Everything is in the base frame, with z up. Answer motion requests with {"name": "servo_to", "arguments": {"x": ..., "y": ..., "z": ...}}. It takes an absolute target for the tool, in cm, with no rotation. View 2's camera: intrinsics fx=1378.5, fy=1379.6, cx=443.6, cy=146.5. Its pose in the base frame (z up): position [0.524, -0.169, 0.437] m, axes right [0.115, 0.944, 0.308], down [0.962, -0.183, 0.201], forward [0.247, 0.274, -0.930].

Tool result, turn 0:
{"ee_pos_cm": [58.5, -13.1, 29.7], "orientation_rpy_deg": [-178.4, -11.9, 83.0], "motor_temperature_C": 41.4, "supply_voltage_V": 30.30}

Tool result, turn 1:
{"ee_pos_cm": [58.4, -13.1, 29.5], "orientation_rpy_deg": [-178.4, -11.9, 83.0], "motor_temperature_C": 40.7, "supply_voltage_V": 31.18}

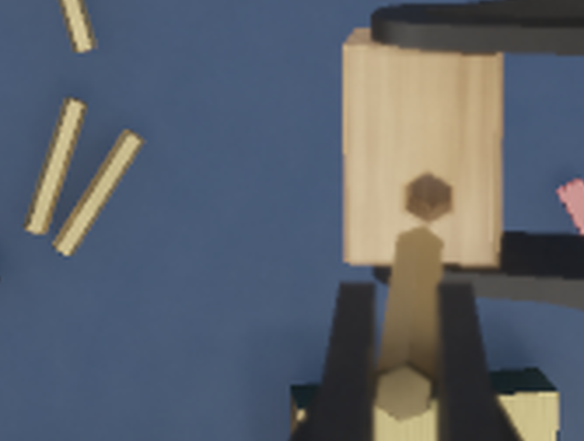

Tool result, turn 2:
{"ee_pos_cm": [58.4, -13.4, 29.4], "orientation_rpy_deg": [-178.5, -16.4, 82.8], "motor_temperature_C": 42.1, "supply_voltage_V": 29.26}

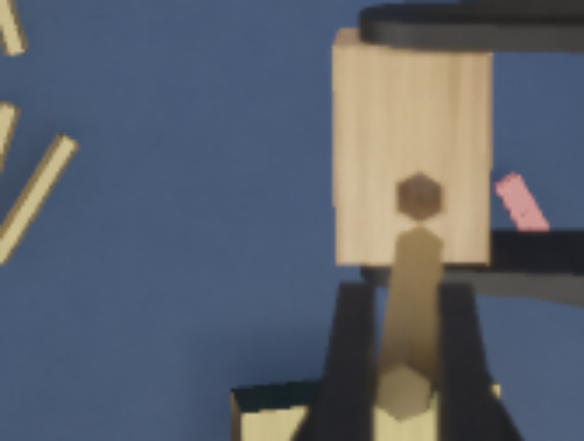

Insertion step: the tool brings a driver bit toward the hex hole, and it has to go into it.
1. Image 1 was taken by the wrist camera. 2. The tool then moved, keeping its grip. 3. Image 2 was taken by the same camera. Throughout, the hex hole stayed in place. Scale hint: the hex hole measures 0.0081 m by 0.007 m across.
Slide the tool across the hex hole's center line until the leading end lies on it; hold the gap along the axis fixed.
{"name": "servo_to", "arguments": {"x": 58.2, "y": -13.4, "z": 29.4}}
